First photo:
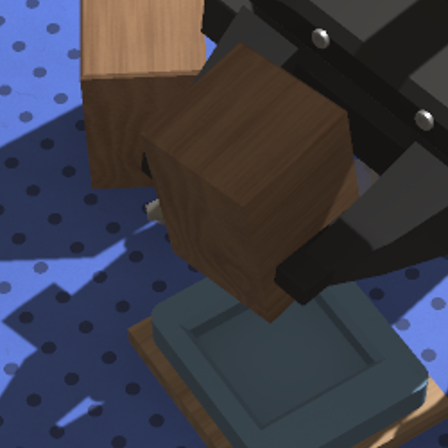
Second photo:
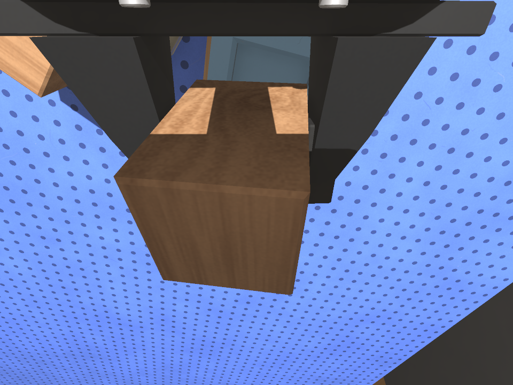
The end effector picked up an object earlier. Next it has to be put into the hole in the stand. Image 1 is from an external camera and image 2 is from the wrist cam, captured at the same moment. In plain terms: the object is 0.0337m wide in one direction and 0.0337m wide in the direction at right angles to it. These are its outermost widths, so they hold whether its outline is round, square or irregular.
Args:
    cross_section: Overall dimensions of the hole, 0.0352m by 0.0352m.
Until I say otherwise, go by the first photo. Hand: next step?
Swing the object's tail end 7° right, pivoting on its leading end. Roll it 13° clockwise, as seen from its tail end. Move the object 3.7 mm right and 2.9 mm towards the camera. Then guide it straight in.
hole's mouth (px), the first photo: [281, 341]
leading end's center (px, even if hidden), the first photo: [268, 245]
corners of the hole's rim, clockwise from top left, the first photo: [189, 326], [299, 265], [375, 357], [262, 421]
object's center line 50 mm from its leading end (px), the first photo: [242, 120]
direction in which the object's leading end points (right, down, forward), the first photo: [0.18, 0.47, 0.86]
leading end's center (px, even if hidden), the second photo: [252, 130]
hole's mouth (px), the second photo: [267, 95]
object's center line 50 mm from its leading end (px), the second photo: [217, 248]
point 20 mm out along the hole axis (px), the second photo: [266, 109]
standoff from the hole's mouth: 39.8 mm
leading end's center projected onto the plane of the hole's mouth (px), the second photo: [257, 96]
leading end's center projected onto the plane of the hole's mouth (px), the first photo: [267, 332]

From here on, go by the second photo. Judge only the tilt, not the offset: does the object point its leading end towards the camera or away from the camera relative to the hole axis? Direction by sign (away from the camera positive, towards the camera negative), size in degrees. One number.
-6

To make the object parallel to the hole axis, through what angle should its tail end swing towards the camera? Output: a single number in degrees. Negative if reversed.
6
